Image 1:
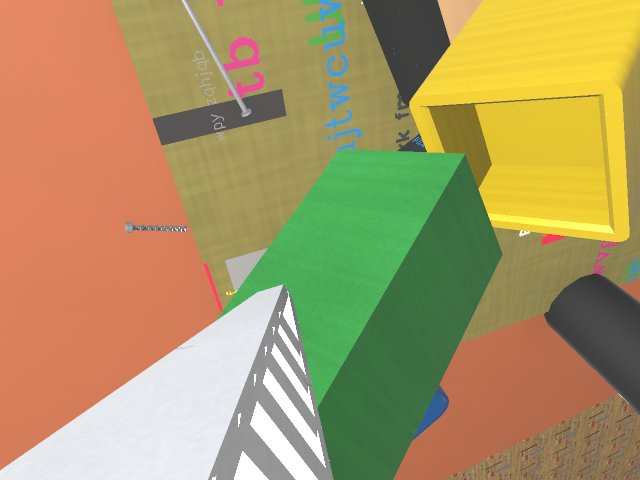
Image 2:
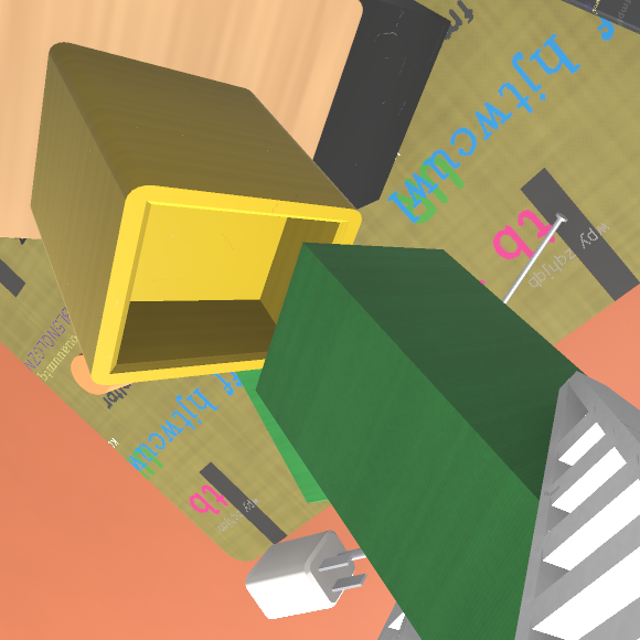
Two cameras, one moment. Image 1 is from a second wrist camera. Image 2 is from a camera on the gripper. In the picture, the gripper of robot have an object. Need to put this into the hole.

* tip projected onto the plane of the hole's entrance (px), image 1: (438, 171)
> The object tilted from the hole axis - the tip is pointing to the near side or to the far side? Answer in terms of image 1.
near side
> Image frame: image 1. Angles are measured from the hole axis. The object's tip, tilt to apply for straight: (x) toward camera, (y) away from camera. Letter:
y
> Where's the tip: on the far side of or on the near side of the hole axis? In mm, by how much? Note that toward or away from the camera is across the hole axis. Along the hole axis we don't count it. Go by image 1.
far side, 10.9 mm
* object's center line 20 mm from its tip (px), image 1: (378, 272)
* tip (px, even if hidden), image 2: (351, 312)
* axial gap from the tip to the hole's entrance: 7.8 mm
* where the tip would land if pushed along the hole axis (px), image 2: (331, 286)
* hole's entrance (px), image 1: (516, 169)
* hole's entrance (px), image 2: (236, 293)
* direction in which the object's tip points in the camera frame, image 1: [0.52, -0.77, 0.36]
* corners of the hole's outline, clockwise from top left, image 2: (153, 207), (342, 225), (293, 352), (117, 368)
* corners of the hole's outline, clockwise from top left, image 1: (426, 110), (596, 100), (608, 229), (464, 214)
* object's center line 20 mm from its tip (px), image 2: (413, 382)
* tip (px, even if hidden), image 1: (423, 197)
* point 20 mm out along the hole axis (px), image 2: (285, 374)
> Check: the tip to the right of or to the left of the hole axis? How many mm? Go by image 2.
right, 13.8 mm
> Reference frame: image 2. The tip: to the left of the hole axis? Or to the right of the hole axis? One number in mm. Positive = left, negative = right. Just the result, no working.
-13.8
